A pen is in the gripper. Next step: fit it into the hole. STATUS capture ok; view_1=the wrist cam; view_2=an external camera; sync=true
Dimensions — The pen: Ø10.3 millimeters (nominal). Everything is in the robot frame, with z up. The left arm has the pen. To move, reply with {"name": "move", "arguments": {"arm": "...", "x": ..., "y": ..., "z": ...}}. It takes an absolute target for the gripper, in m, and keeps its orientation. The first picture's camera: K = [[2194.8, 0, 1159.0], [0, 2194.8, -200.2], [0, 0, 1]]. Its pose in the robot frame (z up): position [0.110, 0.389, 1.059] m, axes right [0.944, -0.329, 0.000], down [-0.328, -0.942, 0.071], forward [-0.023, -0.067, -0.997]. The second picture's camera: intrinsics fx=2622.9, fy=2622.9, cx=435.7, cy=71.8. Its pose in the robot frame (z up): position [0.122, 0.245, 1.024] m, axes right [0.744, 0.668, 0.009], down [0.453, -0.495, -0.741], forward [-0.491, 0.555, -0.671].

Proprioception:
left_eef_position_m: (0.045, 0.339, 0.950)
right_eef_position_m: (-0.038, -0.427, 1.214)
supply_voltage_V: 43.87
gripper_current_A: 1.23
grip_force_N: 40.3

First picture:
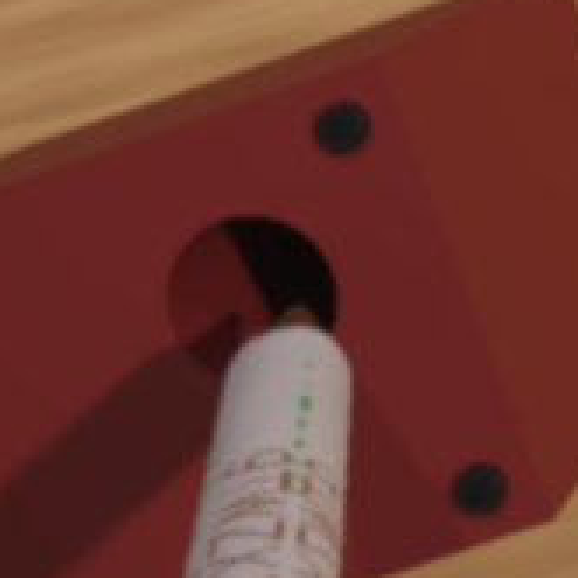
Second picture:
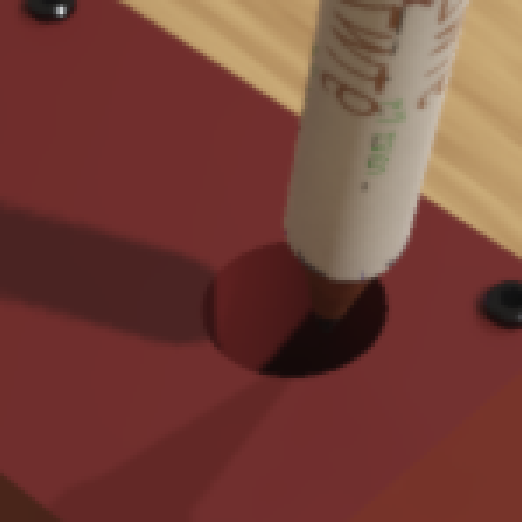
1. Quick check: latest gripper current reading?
1.23 A
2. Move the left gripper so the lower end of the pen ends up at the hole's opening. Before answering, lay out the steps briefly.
Now at (0.045, 0.339, 0.950)
Move by (-0.005, 0.002, -0.003)
x: 0.045 - 0.005 = 0.040
y: 0.339 + 0.002 = 0.341
z: 0.950 - 0.003 = 0.947
Final answer: {"name": "move", "arguments": {"arm": "left", "x": 0.040, "y": 0.341, "z": 0.947}}
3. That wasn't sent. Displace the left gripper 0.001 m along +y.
{"name": "move", "arguments": {"arm": "left", "x": 0.045, "y": 0.340, "z": 0.950}}
